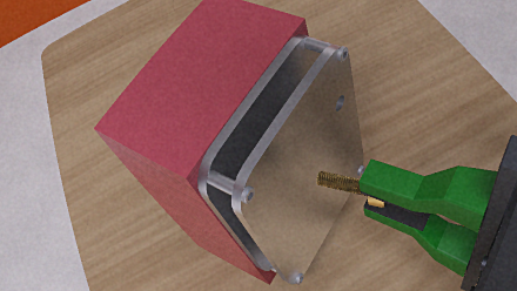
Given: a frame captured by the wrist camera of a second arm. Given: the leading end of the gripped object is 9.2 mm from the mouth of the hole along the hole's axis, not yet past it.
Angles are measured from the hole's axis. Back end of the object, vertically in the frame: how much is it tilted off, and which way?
10°, up
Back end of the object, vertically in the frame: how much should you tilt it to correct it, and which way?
10°, down
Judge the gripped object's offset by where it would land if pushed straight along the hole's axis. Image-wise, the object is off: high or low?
Low
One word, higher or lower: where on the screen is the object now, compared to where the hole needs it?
lower
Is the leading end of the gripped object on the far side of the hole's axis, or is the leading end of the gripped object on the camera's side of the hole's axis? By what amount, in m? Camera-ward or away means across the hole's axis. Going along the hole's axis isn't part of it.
0.0150 m to the camera's side
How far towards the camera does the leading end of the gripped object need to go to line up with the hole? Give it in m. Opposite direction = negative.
-0.0150
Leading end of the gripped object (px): x=319, y=177
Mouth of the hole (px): x=340, y=103
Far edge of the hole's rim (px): x=342, y=104
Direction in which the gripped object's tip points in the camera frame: [-0.95, -0.19, 0.23]
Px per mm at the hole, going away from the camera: 0.9
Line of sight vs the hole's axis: 69°
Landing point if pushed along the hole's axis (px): x=298, y=168
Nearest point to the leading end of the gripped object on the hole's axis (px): x=359, y=110
